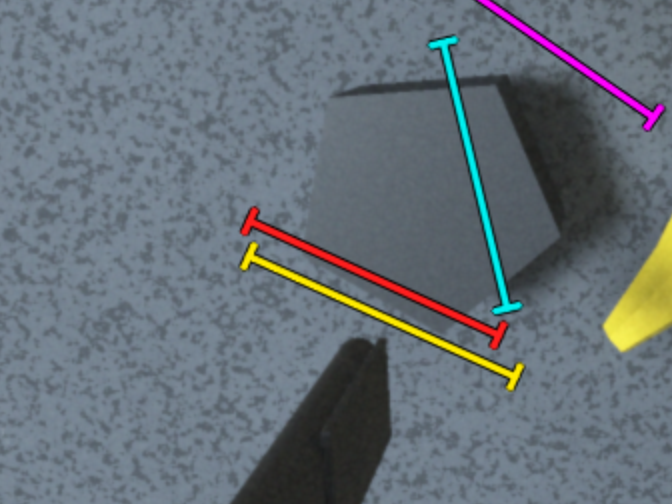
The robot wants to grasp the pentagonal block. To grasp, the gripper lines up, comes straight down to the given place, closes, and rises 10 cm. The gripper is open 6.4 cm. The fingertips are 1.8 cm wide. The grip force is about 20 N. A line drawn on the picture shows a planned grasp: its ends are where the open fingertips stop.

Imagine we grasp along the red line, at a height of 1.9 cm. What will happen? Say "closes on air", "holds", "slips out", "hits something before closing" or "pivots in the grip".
holds
